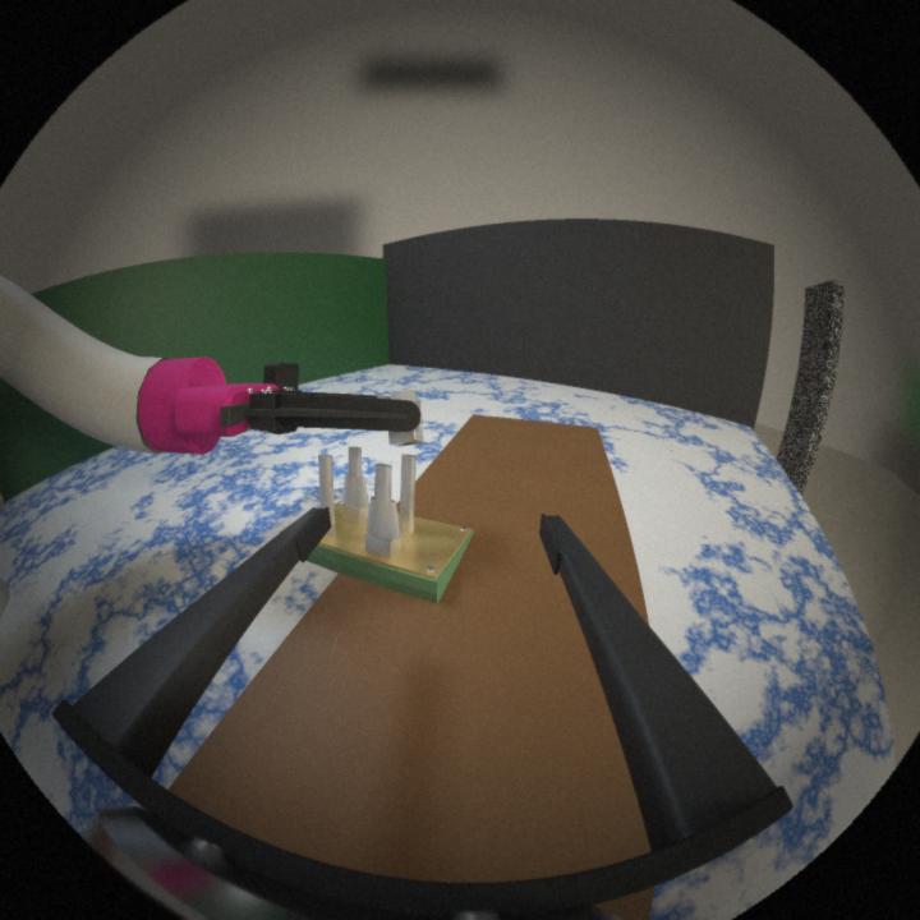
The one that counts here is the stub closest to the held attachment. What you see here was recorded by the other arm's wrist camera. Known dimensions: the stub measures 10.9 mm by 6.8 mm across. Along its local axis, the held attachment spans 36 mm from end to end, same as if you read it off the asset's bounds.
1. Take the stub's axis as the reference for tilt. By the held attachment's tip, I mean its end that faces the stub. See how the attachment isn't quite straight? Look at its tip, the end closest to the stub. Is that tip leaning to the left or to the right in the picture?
Right
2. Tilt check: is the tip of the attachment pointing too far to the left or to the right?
right
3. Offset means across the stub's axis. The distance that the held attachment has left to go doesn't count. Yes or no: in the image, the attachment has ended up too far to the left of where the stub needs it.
Yes
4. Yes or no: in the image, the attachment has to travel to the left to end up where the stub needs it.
No
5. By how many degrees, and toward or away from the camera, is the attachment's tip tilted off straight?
21 degrees, toward the camera.
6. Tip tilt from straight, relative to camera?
21° toward the camera.
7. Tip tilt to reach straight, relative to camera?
21° away from the camera.
